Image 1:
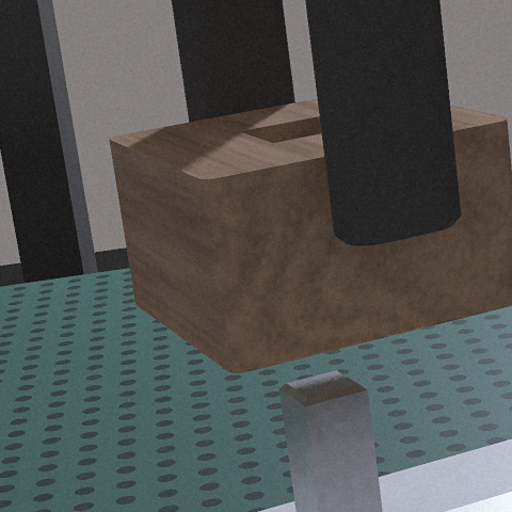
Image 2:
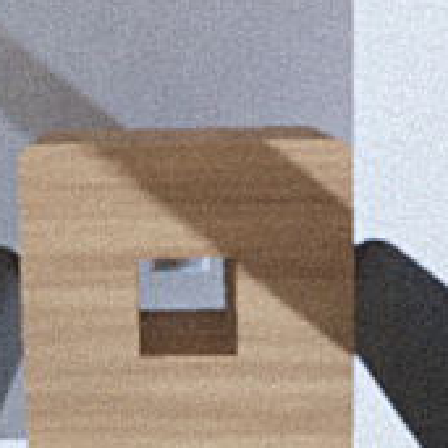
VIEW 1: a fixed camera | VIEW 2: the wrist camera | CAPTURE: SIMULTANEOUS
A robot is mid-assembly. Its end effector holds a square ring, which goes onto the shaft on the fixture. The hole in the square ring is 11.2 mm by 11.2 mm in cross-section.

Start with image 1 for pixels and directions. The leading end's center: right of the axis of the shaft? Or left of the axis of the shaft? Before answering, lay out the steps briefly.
Leading end at [321, 303], shaft at [322, 383]
Gap along the axis ≈ 10.2 mm
Pushed straight on, it lands at [331, 381]
Its miss has a component of 9.5 px right
Scale that way ≈ 8.05 px/mm
Offset = 9.5 / 8.05 = 1.2 mm
Final answer: right

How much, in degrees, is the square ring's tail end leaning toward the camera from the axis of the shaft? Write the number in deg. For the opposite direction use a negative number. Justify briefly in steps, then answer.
Leading end at [321, 303]
20 mm back along its center line: [301, 143]
If it were straight, that would be at [301, 143]
The difference has a component of 0.0 px toward the camera
At about 1.51 px/mm, that's 0.0 / 1.51 = 0.0 mm
Its tail end leans asin(0.0 / 20) = 0° that way
Final answer: 0

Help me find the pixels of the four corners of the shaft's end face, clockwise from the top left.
[286, 383], [336, 370], [358, 383], [307, 397]

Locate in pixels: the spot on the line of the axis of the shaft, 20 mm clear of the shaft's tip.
[302, 227]

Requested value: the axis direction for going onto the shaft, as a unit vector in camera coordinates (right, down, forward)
[0.11, 0.95, 0.28]

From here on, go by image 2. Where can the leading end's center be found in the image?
[180, 267]

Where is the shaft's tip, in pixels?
[178, 244]

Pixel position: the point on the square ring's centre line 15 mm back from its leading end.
[185, 293]

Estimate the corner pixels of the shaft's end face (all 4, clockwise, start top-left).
[153, 220], [202, 219], [202, 267], [154, 268]

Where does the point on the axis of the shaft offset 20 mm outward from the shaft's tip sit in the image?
[183, 273]

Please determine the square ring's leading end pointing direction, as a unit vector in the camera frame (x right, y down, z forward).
[0.01, -0.08, 1.00]

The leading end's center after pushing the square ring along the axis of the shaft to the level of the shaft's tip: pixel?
[178, 252]

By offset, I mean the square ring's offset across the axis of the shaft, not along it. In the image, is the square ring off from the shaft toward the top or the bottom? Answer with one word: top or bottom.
bottom

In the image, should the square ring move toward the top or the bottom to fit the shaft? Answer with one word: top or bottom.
top
